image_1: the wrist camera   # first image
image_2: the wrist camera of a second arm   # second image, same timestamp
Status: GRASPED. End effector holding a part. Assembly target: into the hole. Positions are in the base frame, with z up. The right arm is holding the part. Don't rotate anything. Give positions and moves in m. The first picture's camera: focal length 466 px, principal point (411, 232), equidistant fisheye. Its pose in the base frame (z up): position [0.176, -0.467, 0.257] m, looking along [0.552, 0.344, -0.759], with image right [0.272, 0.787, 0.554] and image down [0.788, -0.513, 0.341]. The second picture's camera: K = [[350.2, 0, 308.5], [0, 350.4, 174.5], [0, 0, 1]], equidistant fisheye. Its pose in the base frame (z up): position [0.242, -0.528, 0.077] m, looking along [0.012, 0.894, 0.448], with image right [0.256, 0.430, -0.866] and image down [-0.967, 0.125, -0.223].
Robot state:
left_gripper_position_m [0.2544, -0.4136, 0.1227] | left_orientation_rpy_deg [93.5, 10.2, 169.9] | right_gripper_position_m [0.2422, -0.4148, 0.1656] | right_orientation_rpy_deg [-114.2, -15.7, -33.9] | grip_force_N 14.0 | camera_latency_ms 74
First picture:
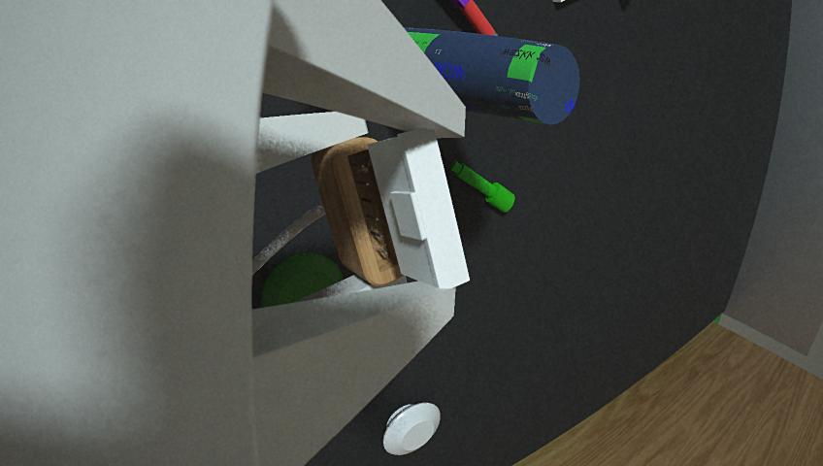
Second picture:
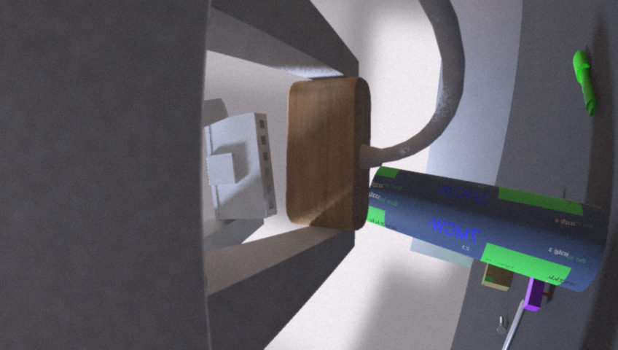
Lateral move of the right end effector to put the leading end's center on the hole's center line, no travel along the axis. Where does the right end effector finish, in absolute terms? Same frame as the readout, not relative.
[0.2456, -0.4163, 0.1662]
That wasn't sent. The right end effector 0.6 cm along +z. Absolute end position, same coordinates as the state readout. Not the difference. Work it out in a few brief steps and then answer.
Now at [0.2422, -0.4148, 0.1656]
Move by [0.0000, 0.0000, 0.0060]
x: 0.2422 + 0.0000 = 0.2422
y: -0.4148 + 0.0000 = -0.4148
z: 0.1656 + 0.0060 = 0.1716
Final answer: [0.2422, -0.4148, 0.1716]
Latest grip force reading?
14.0 N
